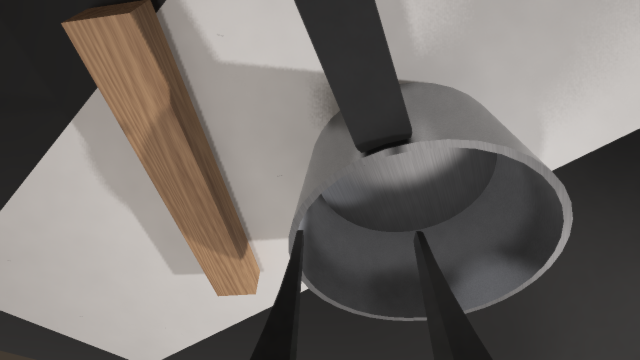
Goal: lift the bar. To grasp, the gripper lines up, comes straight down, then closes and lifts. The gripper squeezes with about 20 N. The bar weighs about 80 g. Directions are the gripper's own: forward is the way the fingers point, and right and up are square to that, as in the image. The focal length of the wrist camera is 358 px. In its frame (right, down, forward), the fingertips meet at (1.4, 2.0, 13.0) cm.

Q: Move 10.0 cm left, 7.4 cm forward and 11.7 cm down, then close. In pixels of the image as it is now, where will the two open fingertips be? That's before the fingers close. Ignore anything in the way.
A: (181, 262) and (235, 262)

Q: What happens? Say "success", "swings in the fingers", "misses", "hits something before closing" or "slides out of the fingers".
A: hits something before closing

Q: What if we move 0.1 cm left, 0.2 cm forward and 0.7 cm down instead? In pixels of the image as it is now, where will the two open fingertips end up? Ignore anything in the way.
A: (303, 240) and (409, 242)

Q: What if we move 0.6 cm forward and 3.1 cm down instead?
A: (307, 270) and (400, 272)

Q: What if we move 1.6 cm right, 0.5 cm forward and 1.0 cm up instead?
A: (349, 205) and (463, 206)

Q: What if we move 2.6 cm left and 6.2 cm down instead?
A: (256, 320) and (340, 322)
